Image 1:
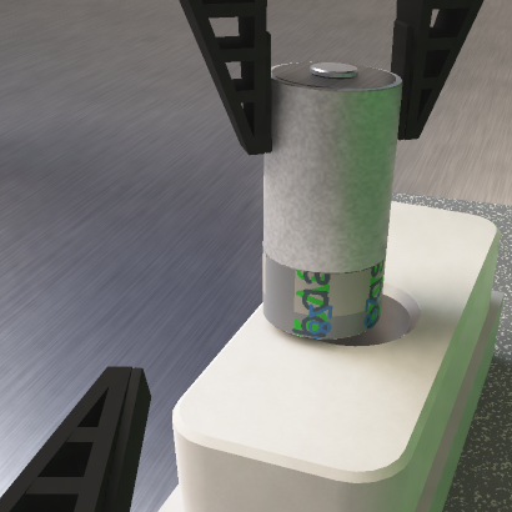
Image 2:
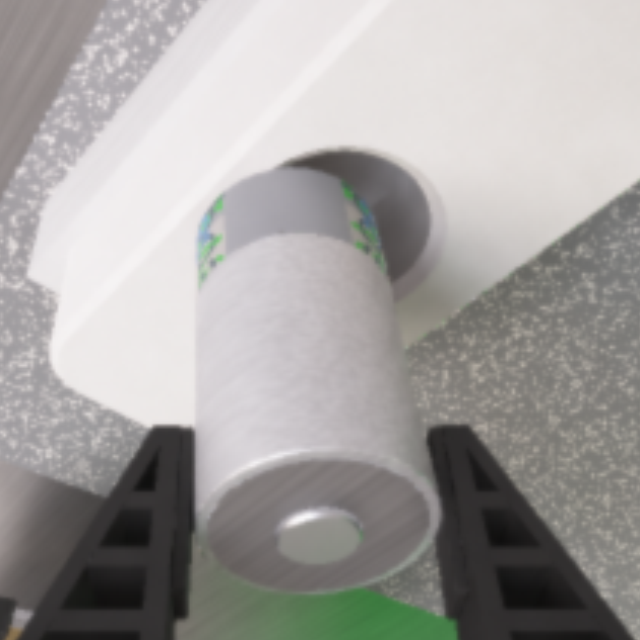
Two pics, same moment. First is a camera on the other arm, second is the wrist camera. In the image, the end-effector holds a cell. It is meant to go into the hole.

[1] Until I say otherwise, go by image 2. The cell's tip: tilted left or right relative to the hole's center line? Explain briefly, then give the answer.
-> Tip at (286, 247)
50 mm back along its center line: (318, 531)
If it were straight, that would be at (297, 544)
The difference has a component of 22.3 px right
At about 9.45 px/mm, that's 22.3 / 9.45 = 2.4 mm
Its tail end leans asin(2.4 / 50) = 3° that way, so its tip points left
Final answer: Left
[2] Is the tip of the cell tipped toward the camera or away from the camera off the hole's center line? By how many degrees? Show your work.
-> If it were straight, the cell would be seen about 39° from end-on
It's seen about 36° from end-on
Its tail end leans 39 - 36 = 3° toward the camera, so its tip points away from the camera
Final answer: Away, 3°
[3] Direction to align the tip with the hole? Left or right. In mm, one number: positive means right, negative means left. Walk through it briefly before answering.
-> Tip at (286, 247), hole at (338, 240)
Gap along the axis ≈ 0.9 mm
Pushed straight in, it lands at (285, 243)
Its miss has a component of 52.6 px left
Scale that way ≈ 7.01 px/mm
Offset = 52.6 / 7.01 = 7.5 mm
Final answer: 7.5
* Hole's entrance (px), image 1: (352, 309)
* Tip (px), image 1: (321, 311)
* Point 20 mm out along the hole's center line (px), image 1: (356, 226)
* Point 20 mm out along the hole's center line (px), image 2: (347, 338)
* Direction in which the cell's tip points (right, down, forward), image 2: [-0.04, -0.74, 0.67]
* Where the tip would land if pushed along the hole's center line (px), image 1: (321, 315)
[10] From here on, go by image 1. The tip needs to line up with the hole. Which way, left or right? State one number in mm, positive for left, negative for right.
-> -6.7
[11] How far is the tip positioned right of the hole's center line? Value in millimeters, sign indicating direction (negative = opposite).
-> -6.7
